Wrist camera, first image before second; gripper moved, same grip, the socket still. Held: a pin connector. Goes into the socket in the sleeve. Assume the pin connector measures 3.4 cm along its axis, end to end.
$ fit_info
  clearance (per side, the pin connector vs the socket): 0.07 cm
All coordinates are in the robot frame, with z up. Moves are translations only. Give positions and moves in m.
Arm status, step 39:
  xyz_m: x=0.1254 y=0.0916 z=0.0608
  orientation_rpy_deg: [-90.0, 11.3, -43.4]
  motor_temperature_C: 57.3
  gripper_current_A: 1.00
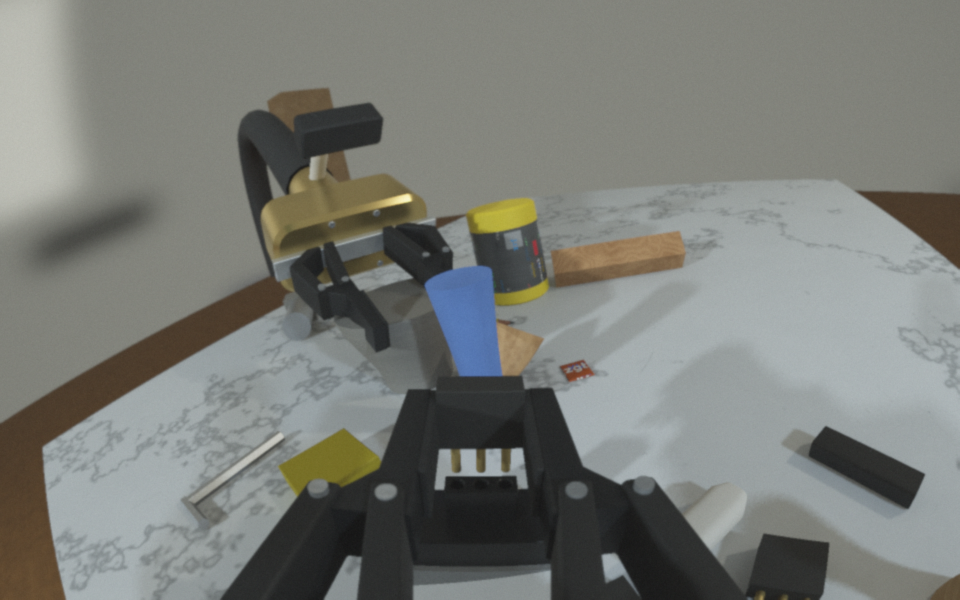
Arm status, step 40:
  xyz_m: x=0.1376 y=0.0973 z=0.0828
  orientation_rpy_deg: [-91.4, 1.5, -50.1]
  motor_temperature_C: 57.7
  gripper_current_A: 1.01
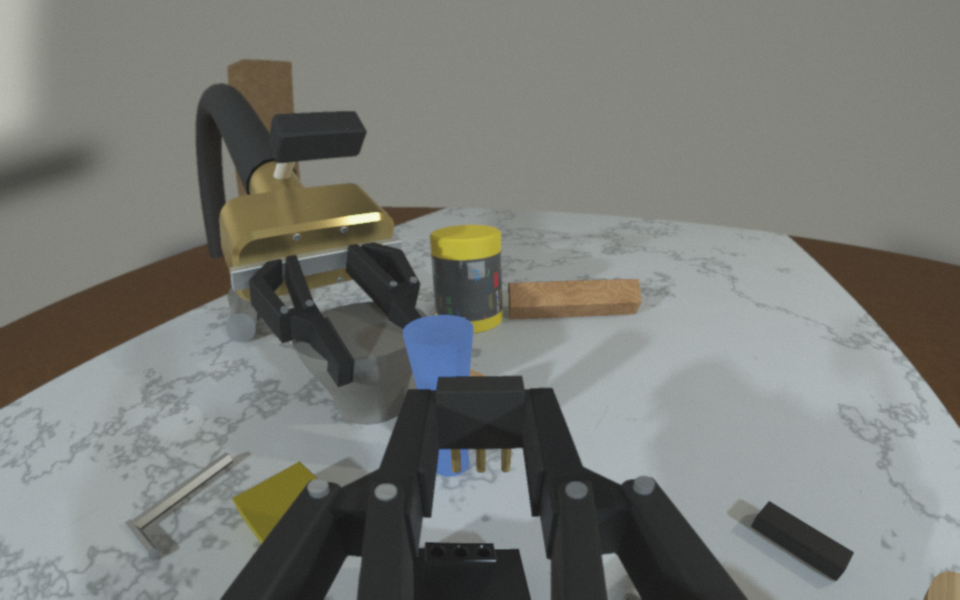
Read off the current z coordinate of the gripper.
0.0828 m
